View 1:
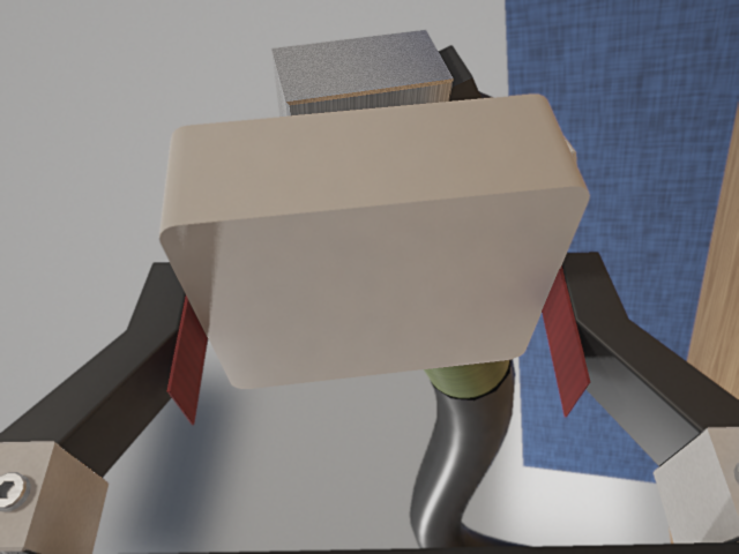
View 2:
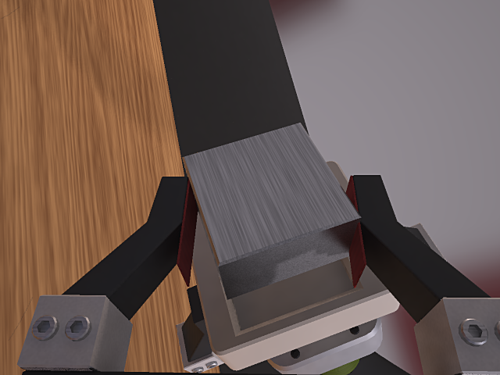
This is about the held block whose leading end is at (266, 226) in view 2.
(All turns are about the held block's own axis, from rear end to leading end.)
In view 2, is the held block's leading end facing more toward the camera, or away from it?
away
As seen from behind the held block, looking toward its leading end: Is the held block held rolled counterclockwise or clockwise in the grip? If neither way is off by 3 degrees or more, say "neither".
counterclockwise
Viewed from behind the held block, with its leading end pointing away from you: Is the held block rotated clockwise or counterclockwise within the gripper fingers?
counterclockwise
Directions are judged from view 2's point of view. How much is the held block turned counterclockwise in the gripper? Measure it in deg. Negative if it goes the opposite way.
20.7
